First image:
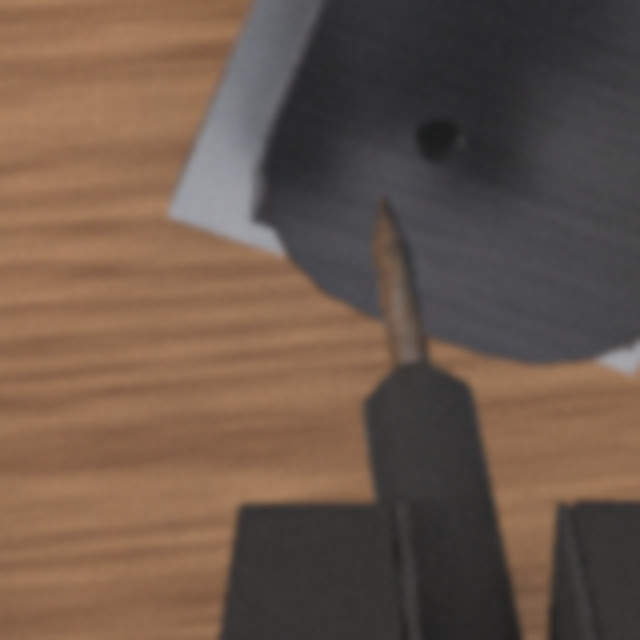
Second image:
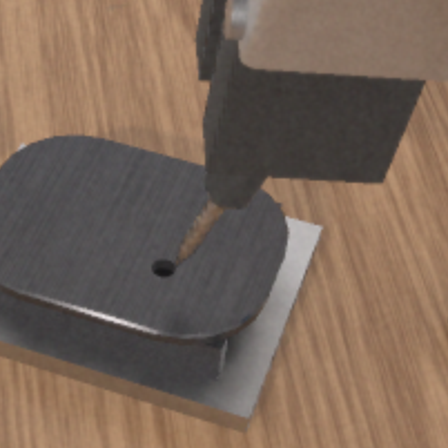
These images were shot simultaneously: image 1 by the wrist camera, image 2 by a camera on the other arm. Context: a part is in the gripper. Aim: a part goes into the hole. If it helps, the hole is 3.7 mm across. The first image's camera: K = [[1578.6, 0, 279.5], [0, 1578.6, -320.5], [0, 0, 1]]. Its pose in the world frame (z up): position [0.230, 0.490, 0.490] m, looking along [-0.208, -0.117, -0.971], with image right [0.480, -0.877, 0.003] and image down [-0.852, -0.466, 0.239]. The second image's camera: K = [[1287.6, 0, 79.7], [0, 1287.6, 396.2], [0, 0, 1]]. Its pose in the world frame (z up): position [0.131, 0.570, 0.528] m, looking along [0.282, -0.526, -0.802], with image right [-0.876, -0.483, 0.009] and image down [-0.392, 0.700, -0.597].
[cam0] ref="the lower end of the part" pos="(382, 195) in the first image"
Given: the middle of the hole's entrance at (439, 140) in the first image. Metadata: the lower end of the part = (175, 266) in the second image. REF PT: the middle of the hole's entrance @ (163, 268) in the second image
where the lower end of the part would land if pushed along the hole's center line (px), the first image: (377, 155)
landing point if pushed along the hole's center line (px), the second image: (172, 291)
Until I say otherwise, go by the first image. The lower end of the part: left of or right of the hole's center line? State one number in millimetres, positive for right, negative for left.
-4.7
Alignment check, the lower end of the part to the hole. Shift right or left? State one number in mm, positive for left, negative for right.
-4.7
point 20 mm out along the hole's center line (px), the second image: (172, 169)
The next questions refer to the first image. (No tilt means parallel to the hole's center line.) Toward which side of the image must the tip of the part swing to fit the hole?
Right
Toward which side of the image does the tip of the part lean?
Left
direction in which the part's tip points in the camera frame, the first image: [-0.10, -0.61, 0.79]
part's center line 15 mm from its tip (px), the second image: (226, 190)
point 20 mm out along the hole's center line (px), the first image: (471, 310)
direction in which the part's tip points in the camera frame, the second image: [-0.41, 0.62, 0.67]
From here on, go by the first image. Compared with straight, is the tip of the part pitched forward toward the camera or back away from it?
The tip is pitched forward toward the camera.
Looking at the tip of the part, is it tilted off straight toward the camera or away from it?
Toward
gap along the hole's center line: 5.4 mm
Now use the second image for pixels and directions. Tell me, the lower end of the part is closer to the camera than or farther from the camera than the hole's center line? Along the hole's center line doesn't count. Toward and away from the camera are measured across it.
closer
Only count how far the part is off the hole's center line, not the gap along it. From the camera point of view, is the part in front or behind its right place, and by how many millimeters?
In front, 4.4 mm
